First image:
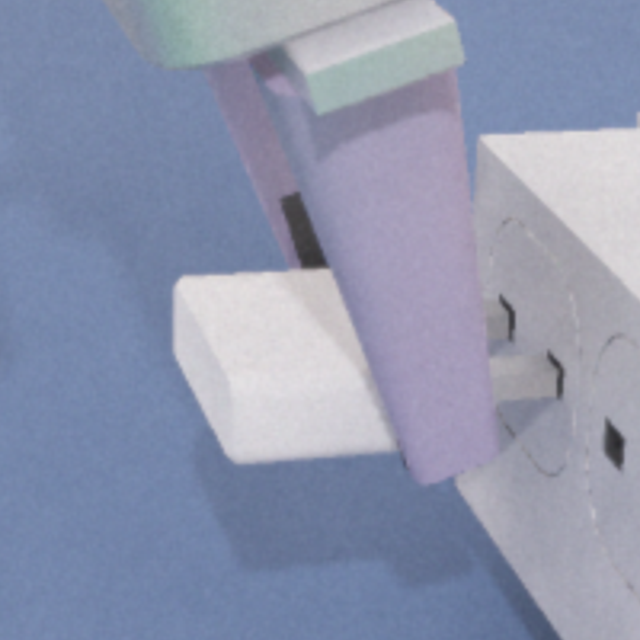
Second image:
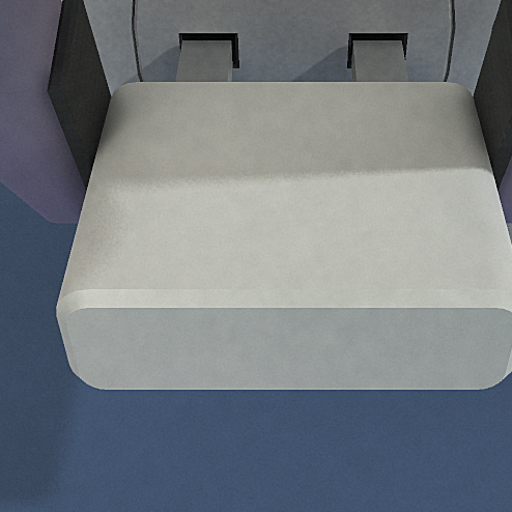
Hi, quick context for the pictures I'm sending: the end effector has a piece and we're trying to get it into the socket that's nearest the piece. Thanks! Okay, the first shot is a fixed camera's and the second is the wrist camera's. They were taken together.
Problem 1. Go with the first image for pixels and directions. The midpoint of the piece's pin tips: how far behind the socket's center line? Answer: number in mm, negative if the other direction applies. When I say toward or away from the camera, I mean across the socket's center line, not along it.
0.1
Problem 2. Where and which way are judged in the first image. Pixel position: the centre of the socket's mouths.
(529, 346)
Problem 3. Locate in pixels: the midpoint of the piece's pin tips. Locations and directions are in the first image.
(528, 345)
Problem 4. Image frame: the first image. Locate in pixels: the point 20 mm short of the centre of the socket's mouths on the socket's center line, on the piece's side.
(400, 355)
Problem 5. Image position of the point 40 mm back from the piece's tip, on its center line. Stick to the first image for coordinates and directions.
(265, 363)
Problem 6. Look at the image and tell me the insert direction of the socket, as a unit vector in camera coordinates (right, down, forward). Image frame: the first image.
[0.96, -0.09, 0.27]
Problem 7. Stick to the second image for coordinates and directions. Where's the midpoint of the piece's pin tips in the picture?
(292, 51)
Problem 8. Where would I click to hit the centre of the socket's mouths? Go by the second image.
(293, 51)
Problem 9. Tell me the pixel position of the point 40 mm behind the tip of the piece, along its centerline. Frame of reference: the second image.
(292, 274)
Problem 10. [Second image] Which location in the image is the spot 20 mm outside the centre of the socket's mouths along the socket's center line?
(293, 145)
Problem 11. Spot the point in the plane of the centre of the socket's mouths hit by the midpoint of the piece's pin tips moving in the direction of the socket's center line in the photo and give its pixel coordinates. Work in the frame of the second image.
(292, 51)
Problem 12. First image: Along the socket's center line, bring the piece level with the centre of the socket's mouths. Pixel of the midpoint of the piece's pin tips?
(529, 345)
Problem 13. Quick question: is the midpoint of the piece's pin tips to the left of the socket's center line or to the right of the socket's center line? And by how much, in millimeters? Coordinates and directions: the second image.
Left, 0.2 mm
